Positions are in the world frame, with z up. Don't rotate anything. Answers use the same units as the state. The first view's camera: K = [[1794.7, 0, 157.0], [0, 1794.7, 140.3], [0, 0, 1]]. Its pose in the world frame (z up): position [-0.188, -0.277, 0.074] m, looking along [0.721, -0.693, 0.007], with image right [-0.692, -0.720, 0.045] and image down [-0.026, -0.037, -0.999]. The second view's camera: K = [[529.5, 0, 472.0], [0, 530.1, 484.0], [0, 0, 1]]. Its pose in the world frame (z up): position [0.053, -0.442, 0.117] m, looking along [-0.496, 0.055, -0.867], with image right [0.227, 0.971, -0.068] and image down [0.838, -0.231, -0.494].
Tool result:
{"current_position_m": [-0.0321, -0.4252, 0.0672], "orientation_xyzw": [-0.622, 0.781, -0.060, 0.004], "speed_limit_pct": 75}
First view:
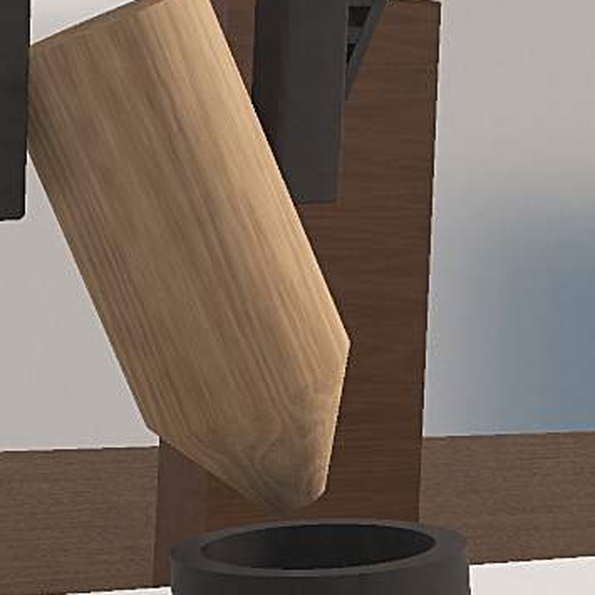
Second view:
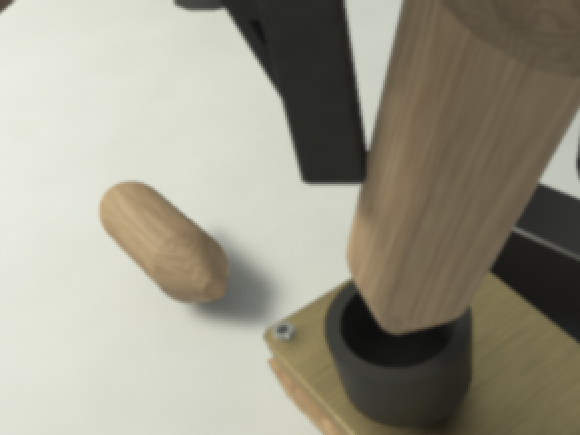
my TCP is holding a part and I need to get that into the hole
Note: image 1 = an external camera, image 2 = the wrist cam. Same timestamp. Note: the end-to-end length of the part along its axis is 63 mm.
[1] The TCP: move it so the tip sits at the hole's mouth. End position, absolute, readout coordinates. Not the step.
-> [-0.0368, -0.4241, 0.0624]

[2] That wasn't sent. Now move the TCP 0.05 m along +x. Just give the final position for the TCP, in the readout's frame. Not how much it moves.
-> [0.0179, -0.4252, 0.0672]
